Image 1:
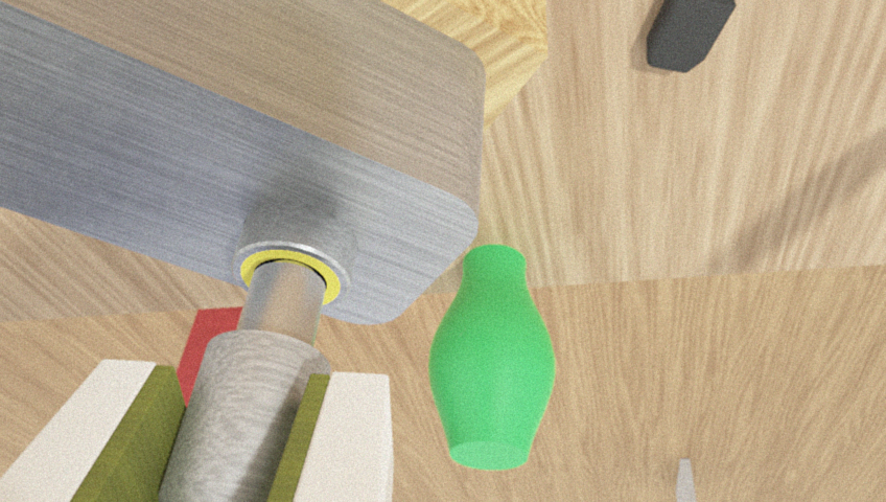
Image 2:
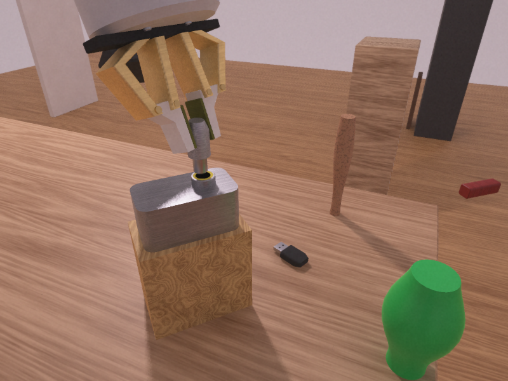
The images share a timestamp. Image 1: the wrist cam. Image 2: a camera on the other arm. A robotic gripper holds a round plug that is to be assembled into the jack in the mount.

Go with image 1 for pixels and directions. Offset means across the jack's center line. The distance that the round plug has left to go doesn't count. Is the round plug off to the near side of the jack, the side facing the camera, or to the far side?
near
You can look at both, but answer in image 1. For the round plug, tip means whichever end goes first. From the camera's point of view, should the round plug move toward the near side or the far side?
Toward the far side.
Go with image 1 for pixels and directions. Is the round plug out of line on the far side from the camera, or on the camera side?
On the camera side, 3.1 mm.
